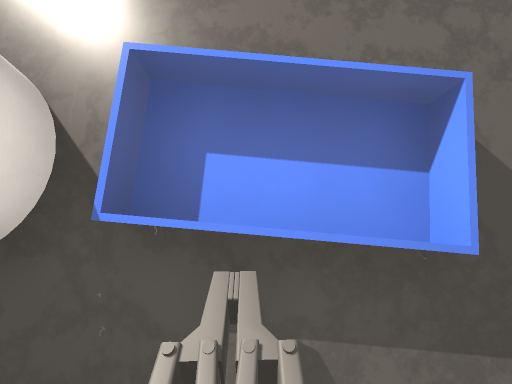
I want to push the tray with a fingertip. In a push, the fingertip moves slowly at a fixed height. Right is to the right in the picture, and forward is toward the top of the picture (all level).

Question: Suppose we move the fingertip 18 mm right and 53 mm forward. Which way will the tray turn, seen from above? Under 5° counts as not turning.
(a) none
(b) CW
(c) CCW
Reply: a

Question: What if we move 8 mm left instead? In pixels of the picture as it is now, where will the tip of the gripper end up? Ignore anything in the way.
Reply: (221, 284)

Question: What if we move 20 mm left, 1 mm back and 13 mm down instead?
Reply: (204, 281)

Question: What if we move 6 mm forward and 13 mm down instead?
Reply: (237, 269)

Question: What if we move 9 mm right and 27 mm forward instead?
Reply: (253, 233)
